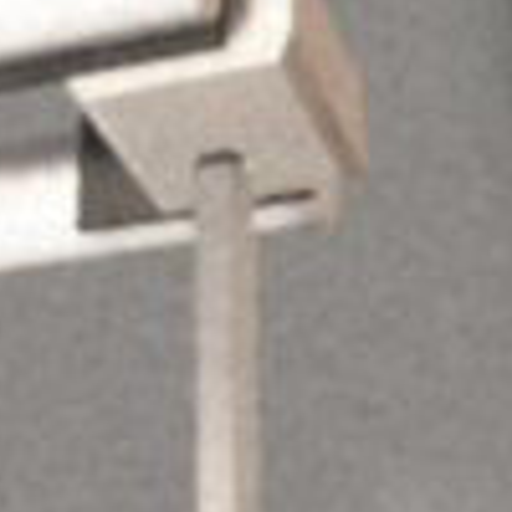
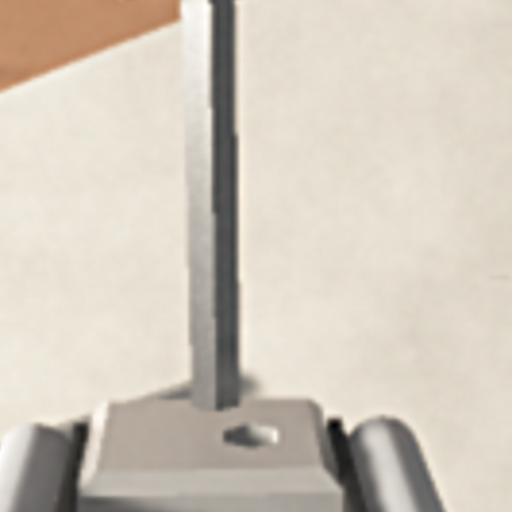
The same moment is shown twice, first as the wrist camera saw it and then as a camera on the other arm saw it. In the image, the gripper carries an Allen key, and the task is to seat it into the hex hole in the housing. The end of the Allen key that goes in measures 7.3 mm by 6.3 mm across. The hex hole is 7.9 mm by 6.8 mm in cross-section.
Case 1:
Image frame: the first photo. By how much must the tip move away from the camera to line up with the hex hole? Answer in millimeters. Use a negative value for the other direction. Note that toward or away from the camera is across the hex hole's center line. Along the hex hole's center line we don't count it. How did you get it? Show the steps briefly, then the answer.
The first photo: tip at [223, 175], hex hole at [223, 166]
The second photo: tip at [215, 402], hex hole at [250, 435]
Let g be the gap along the axis, d the offset away from the first photo's camera, and s the offset to the right in the first photo
s ≈ 0.0 mm
In the first photo it looks 1.1 mm out along the axis: 0.85 g + 0.53 d = 1.1
In the second photo it looks -4.3 mm across the axis (right is positive): 0.96 d + 0.29 s = -4.3
Solving: g = 4.1 mm, d = -4.5 mm
So: +4.5

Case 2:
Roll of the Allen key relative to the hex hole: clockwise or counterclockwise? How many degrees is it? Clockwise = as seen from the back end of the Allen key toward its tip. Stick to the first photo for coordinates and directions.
0 degrees

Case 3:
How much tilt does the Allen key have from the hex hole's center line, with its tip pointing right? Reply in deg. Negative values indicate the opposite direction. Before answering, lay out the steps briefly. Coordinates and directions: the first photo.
Tip at [223, 175]
30 mm back along its center line: [225, 411]
If it were straight, that would be at [225, 411]
The difference has a component of 0.2 px right
At about 9.2 px/mm, that's 0.2 / 9.2 = 0.0 mm
Its back end leans asin(0.0 / 30) = 0° that way
So: 0
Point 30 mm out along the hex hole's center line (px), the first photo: [224, 394]
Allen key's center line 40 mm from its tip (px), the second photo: [210, 86]
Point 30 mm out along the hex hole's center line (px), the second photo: [248, 204]
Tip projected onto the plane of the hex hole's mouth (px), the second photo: [216, 431]
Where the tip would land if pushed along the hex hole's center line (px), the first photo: [223, 146]
